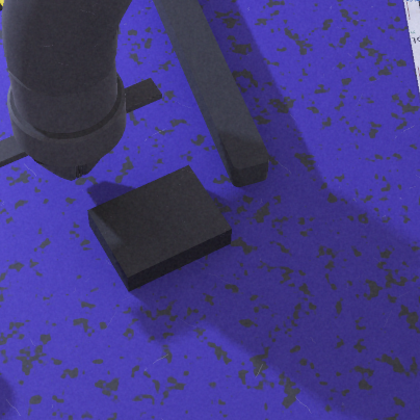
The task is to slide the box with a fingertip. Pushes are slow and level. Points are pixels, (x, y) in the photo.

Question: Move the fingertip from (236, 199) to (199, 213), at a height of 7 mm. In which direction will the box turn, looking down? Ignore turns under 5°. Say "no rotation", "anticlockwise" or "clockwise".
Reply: no rotation
